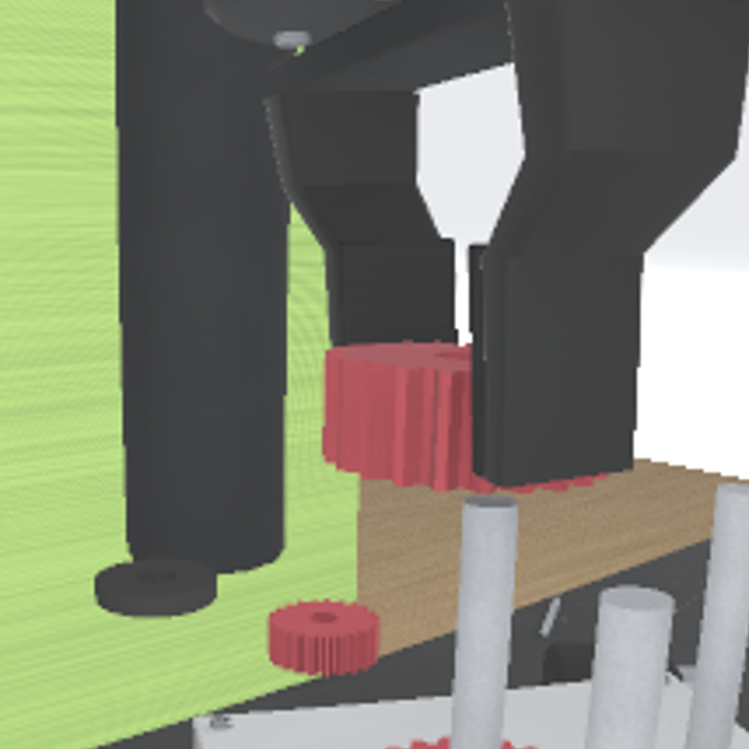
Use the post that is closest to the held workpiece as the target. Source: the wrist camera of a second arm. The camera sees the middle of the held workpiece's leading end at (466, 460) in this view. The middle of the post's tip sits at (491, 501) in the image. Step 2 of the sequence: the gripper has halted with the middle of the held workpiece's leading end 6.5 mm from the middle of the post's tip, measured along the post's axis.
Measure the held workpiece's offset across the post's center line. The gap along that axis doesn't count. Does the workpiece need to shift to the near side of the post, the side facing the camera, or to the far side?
far
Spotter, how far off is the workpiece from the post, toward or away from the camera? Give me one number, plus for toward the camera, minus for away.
+3.4 mm
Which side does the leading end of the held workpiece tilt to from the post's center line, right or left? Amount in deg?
left, 1 deg
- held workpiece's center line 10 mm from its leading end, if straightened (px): (468, 388)
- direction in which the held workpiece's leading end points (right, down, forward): [-0.02, 0.97, 0.24]
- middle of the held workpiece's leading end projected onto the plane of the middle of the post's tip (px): (464, 505)
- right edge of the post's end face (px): (518, 502)
